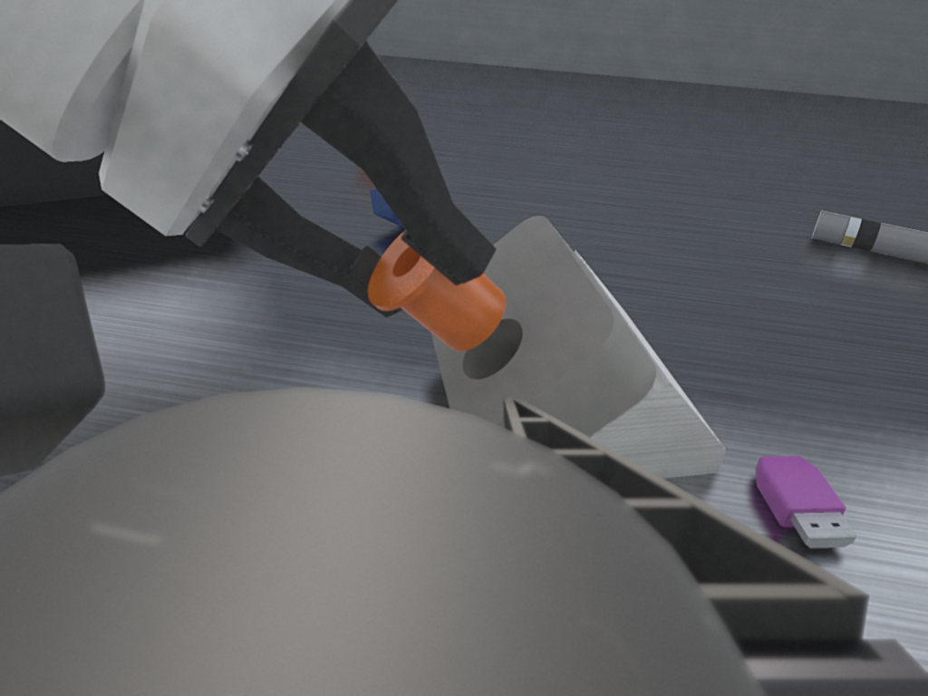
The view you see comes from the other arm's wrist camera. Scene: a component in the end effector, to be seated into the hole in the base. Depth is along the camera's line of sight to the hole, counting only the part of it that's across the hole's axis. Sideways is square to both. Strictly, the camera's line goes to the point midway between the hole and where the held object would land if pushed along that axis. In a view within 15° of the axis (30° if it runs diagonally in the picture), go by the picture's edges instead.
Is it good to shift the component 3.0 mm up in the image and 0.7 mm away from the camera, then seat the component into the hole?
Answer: Not yet. That move goes the wrong way. Tilt the component's back end 3 degrees up in the image and 2 degrees away from the camera, pivoting on its leading end. Shift the component 3.0 mm down in the image and 0.7 mm away from the camera. Then guide it straight in.
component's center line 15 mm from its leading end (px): (442, 290)
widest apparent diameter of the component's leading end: 76 px
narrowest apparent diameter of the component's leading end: 41 px
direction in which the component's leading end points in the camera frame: [0.64, 0.53, 0.56]
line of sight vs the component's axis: 57 degrees
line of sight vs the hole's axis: 56 degrees
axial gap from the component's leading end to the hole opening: 12.1 mm
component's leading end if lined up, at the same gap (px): (467, 324)
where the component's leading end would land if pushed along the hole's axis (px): (499, 342)
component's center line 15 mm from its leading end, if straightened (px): (443, 287)
